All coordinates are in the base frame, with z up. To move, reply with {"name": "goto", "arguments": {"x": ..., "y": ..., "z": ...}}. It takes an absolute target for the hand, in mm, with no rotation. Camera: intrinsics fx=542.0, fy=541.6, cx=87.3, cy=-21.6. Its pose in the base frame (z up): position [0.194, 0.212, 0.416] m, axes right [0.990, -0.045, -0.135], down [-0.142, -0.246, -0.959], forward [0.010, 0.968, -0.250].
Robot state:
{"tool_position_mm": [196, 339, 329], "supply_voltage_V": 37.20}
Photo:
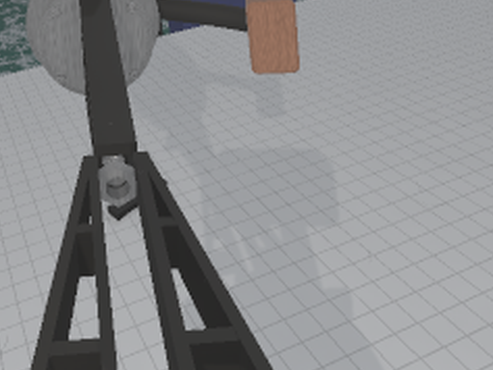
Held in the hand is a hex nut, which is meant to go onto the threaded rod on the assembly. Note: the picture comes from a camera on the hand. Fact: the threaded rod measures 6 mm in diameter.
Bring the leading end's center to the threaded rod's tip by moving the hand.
{"name": "goto", "arguments": {"x": 196, "y": 339, "z": 329}}
